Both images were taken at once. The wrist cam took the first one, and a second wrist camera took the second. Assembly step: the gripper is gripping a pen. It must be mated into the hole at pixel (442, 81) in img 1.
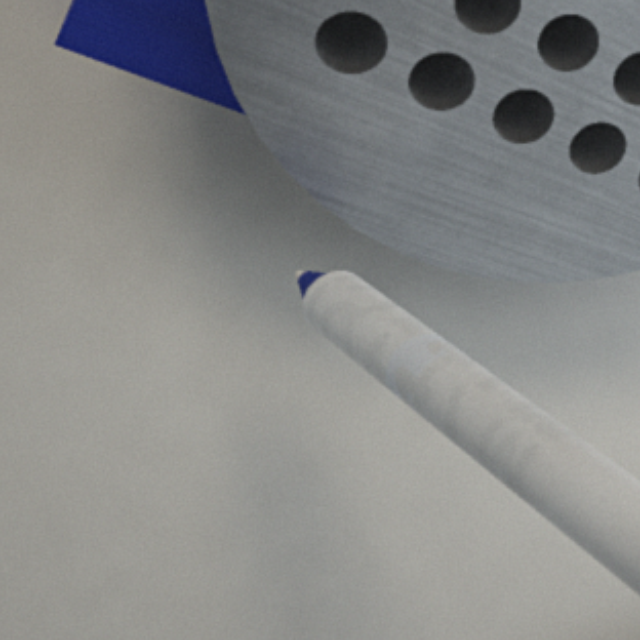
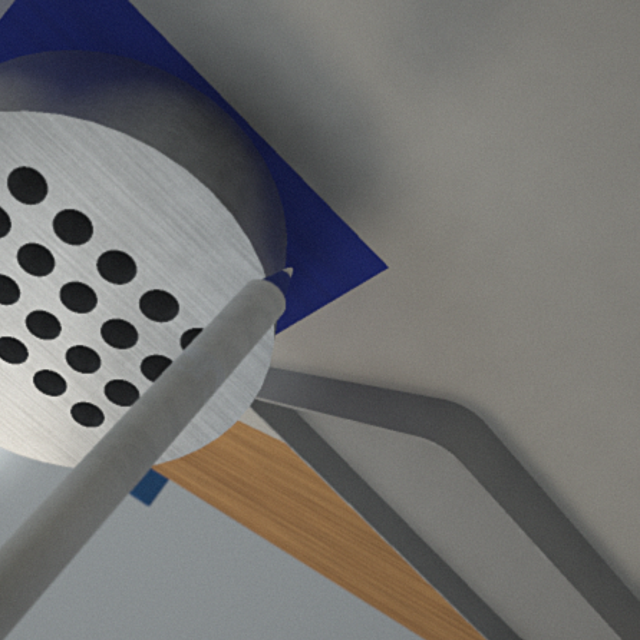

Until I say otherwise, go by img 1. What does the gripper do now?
Tilt the pen's tail end 21° to the left and 5° away from the viewer, pivoting on its leading end. Shift the pen 30 mm to the right and 25 mm toward the viewer. Then slide it straight in.
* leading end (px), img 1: [298, 273]
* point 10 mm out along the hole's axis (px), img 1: [453, 107]
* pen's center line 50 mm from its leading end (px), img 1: [457, 395]
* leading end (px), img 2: [290, 269]
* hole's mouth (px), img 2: [158, 306]
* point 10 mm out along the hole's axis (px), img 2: [151, 328]
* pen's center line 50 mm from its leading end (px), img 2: [174, 398]
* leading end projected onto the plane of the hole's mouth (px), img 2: [293, 248]
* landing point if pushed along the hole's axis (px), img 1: [293, 244]
